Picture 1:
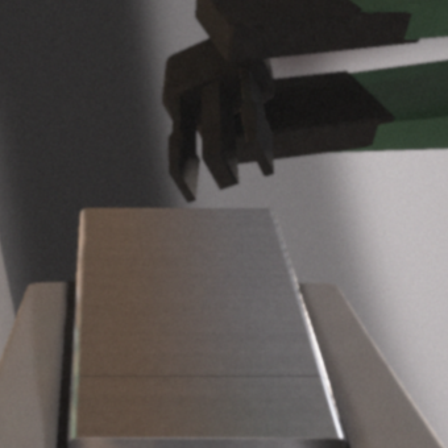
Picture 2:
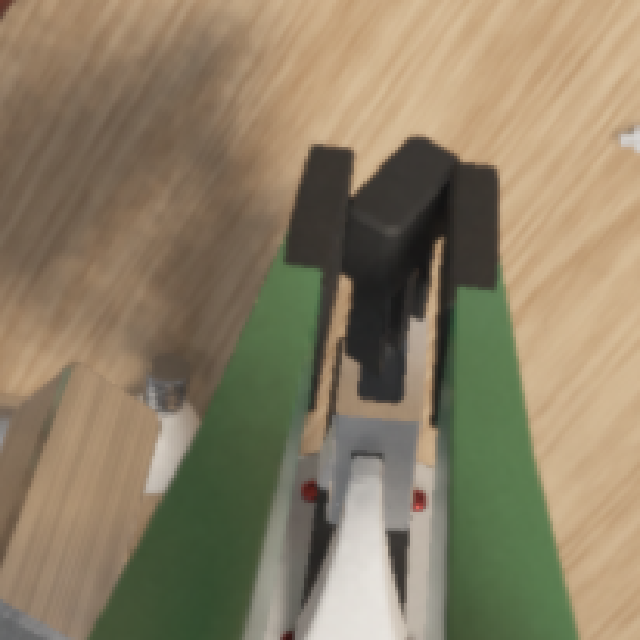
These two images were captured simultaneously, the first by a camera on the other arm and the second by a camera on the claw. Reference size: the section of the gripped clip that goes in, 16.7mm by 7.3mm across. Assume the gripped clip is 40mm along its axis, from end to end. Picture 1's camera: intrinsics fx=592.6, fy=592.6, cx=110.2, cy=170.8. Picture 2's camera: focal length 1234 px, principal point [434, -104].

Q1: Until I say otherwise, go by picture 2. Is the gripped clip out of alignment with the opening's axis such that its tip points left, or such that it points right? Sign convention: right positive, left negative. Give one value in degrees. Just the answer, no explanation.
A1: -1

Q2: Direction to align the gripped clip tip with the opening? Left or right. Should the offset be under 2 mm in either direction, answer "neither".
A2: neither

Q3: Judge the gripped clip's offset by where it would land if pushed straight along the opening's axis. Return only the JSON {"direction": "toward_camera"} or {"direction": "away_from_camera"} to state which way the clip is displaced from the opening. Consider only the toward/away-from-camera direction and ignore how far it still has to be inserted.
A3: {"direction": "toward_camera"}

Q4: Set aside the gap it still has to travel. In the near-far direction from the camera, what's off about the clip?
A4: It's too near the camera.

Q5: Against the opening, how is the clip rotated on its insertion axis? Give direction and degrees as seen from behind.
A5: Clockwise 30°

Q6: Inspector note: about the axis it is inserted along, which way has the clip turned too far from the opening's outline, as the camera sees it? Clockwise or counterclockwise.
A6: clockwise

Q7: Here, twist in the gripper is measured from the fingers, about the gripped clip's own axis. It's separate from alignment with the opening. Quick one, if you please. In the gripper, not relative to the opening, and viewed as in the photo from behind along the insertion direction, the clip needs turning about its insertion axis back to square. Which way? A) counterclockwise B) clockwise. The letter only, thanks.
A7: A

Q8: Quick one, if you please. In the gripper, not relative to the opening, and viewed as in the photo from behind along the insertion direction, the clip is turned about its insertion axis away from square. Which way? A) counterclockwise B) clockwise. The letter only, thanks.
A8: B

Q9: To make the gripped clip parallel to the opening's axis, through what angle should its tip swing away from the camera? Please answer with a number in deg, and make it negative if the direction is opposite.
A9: -7
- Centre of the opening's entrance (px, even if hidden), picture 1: [174, 250]
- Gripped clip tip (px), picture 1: [220, 172]
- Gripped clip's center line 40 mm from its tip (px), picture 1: [216, 57]
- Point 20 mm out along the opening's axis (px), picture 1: [164, 161]
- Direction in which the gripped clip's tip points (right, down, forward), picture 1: [-0.12, 0.61, -0.78]
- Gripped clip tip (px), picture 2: [385, 335]
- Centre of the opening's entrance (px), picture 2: [383, 362]
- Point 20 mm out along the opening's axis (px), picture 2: [391, 284]
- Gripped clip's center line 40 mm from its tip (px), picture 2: [405, 179]
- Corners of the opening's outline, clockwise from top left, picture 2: [364, 322], [409, 326], [404, 404], [355, 400]
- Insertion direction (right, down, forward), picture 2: [-0.09, 0.88, 0.47]
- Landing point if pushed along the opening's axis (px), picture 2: [379, 400]
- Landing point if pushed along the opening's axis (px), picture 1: [238, 249]

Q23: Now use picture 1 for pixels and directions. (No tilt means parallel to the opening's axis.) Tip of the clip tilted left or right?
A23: Left

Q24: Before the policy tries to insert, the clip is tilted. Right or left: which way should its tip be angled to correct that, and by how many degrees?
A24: Right, 7 degrees
